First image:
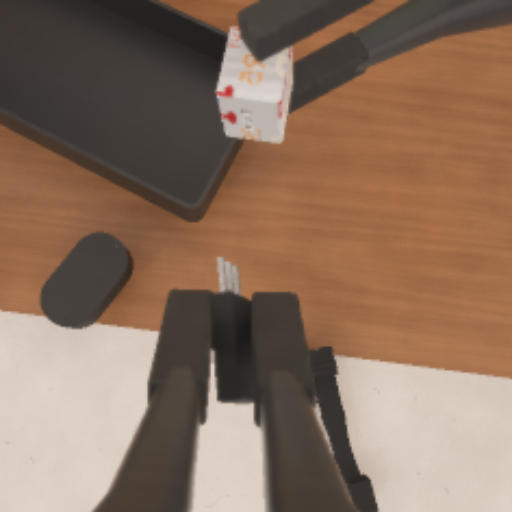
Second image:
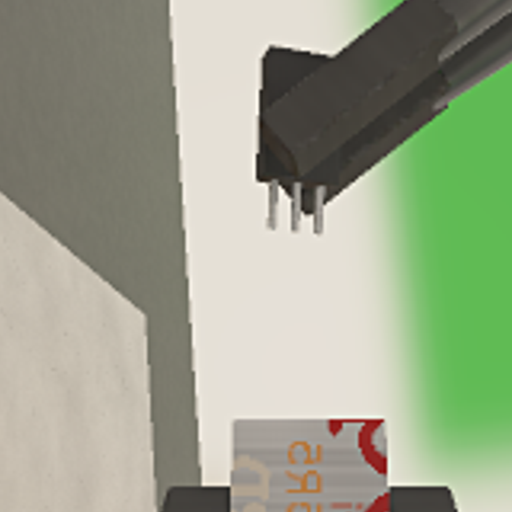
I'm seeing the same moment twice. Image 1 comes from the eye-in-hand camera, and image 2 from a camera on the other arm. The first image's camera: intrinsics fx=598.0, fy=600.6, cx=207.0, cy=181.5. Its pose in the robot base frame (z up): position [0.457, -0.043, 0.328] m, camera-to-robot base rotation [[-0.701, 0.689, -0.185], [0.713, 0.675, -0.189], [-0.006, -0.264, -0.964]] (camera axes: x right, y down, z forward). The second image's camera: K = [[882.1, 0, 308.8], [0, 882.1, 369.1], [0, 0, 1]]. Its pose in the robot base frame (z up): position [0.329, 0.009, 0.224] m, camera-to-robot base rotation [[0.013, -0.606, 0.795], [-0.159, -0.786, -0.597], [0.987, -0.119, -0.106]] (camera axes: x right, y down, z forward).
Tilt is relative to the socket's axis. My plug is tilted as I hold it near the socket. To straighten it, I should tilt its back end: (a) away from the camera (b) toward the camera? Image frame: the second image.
a
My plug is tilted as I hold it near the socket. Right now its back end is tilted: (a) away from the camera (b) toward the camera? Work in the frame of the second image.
b
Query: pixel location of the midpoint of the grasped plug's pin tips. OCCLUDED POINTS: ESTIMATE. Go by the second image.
(295, 231)
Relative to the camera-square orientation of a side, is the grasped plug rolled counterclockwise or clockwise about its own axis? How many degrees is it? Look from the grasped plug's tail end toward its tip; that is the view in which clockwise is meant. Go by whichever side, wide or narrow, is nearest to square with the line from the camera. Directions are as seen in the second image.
counterclockwise, 16°
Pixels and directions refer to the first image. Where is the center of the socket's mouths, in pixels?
(247, 120)
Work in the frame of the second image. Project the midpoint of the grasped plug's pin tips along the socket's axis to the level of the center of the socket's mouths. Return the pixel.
(293, 429)
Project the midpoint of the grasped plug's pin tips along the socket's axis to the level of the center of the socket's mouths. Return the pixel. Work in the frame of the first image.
(254, 125)
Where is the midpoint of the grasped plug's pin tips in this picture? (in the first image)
(228, 262)
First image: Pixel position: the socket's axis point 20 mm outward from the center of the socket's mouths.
(229, 209)
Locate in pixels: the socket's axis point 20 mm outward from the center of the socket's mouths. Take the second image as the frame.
(309, 298)
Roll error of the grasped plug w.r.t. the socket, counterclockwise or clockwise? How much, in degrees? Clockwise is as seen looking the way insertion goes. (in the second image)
counterclockwise, 18°
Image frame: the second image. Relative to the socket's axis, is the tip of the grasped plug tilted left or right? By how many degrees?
left, 3°
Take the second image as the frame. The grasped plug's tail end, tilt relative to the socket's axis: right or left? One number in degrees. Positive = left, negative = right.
-3
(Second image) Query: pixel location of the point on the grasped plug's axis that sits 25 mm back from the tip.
(303, 63)
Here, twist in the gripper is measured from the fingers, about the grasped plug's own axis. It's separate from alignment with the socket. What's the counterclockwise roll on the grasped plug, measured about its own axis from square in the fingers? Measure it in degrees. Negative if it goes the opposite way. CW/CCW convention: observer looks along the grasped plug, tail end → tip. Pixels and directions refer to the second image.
23
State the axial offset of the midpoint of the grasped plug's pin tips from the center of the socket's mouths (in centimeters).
3.0 cm
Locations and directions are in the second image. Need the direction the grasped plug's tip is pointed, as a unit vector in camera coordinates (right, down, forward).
[-0.05, 1.00, -0.05]
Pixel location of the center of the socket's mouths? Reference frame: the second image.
(309, 432)
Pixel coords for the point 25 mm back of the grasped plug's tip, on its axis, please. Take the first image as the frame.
(241, 396)
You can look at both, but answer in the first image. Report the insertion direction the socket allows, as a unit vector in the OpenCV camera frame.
[0.20, -0.92, 0.33]
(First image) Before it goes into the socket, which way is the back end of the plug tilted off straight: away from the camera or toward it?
The back end is tilted 5° toward the camera.
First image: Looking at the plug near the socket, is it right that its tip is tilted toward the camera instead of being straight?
No
